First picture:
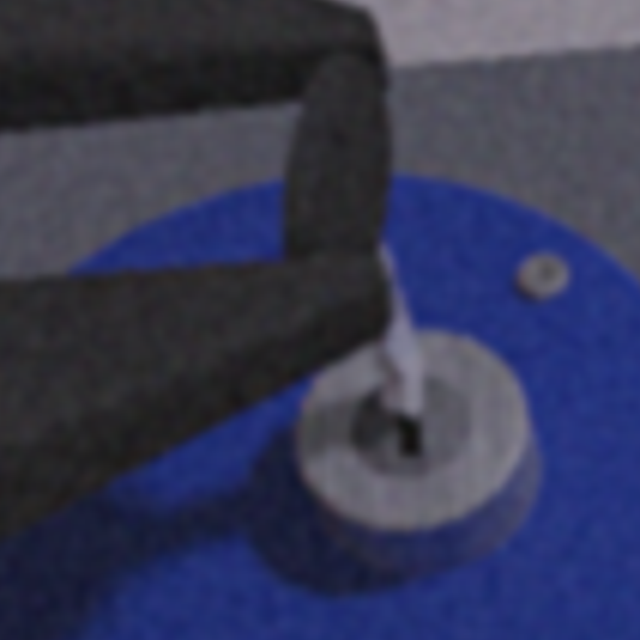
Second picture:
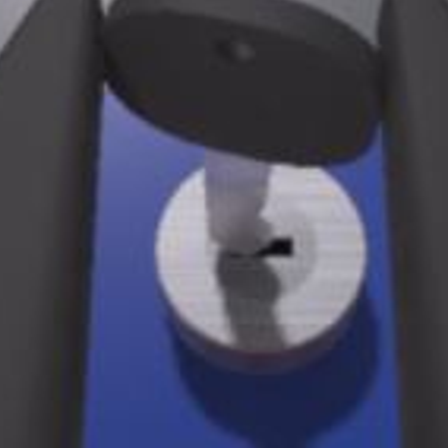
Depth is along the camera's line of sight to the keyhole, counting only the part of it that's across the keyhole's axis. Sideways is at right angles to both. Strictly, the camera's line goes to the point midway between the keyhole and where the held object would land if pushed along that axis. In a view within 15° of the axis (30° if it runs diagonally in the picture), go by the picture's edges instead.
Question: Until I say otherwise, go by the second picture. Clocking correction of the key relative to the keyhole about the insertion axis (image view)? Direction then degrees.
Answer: CCW 15 deg
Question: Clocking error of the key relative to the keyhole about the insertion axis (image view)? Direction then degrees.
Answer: CW 15 deg
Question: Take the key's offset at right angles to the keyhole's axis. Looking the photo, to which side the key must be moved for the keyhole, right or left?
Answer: Right
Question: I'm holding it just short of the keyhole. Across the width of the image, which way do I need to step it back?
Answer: To the right.
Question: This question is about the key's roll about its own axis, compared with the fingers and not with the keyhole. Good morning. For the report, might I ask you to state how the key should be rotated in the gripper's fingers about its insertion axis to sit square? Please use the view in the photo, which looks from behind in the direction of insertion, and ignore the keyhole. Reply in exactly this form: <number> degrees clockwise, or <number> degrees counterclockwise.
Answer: 15 degrees counterclockwise
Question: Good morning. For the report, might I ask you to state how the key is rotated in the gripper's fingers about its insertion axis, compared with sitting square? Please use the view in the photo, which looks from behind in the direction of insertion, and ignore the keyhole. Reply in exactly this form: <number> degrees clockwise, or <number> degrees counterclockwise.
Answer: 15 degrees clockwise
